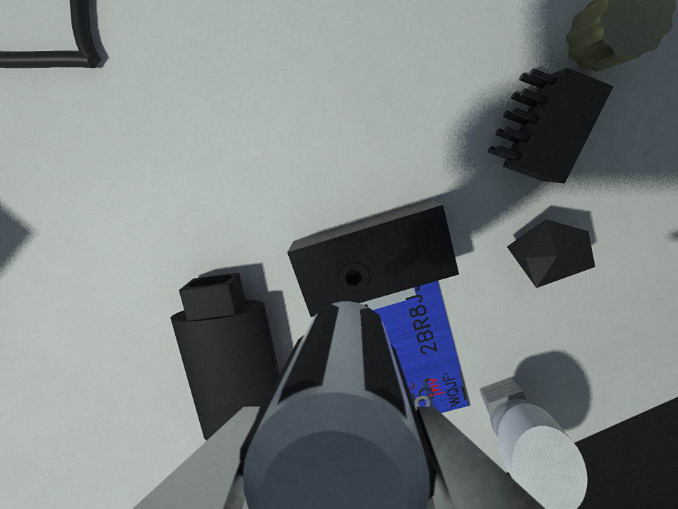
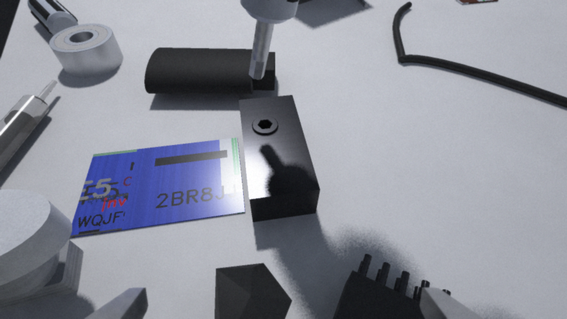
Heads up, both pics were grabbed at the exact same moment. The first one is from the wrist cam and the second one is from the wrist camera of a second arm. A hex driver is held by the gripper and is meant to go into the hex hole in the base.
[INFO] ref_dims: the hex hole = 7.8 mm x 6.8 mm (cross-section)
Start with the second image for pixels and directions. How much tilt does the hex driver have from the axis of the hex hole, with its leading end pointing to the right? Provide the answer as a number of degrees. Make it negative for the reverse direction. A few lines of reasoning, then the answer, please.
Leading end at x=256, y=75
30 mm back along its center line: x=266, y=14
If it were straight, that would be at x=251, y=12
The difference has a component of 15.1 px to the right
At about 2.45 px/mm, that's 15.1 / 2.45 = 6.2 mm
Its rear end leans asin(6.2 / 30) = 12° that way, so its leading end points to the left
Answer: -12
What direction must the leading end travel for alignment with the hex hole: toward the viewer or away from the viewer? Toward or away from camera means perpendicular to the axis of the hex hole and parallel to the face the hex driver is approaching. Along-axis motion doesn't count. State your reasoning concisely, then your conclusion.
The second image: leading end at x=256, y=75, hex hole at x=265, y=124
The first image: leading end at x=348, y=313, hex hole at x=353, y=278
Let g be the gap along the axis, d the offset away from the second image's camera, and s the offset to the right in the second image
s ≈ -3.1 mm
In the second image it looks 23.4 mm out along the axis: 0.73 g + 0.69 d + 0.01 s = 23.4
In the first image it looks -3.4 mm across the axis (right is positive): -1.0 d - 0.1 s = -3.4
Solving: g = 28.6 mm, d = 3.7 mm
Answer: Toward
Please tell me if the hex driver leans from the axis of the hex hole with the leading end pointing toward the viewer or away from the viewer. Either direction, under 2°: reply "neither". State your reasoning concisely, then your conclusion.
If it were straight, the hex driver would be seen about 56° from end-on
It's seen about 56° from end-on
Its rear end leans 56 - 56 = 0°
Answer: neither
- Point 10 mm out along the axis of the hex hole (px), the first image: x=354, y=286
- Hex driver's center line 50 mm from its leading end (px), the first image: x=344, y=365
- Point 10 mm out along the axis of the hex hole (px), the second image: x=264, y=110
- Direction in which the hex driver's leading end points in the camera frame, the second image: [-0.22, 0.64, 0.73]
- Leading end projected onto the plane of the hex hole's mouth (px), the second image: x=259, y=119
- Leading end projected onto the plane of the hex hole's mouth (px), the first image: x=347, y=286
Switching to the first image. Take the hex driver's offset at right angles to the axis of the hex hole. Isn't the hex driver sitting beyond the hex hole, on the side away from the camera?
Yes
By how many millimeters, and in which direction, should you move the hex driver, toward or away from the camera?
3.5 mm toward the camera
